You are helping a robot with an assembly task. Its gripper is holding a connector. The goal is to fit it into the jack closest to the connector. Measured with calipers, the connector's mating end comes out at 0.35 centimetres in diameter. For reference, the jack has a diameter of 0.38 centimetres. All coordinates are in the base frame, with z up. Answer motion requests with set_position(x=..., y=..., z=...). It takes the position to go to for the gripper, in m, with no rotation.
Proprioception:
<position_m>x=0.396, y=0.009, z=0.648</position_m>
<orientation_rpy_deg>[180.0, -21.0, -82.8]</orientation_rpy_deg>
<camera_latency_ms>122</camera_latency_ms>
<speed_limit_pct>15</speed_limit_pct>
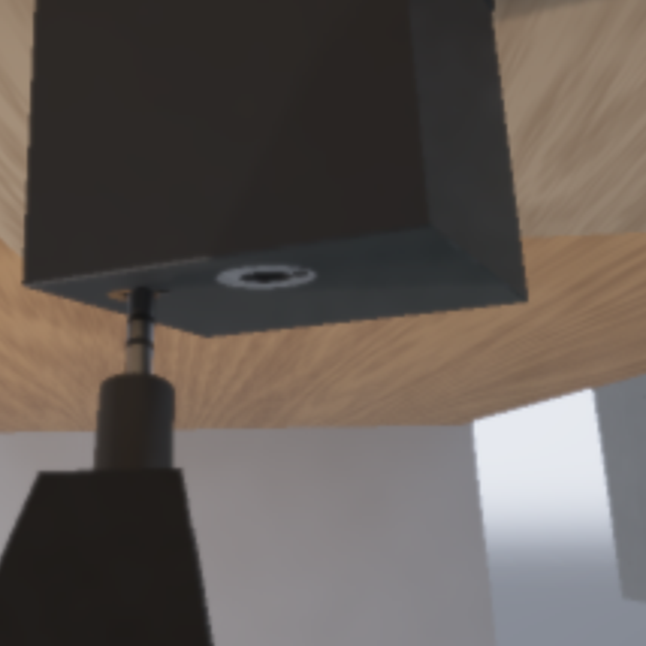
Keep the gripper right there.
set_position(x=0.396, y=0.009, z=0.648)

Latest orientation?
[180.0, -21.0, -82.8]
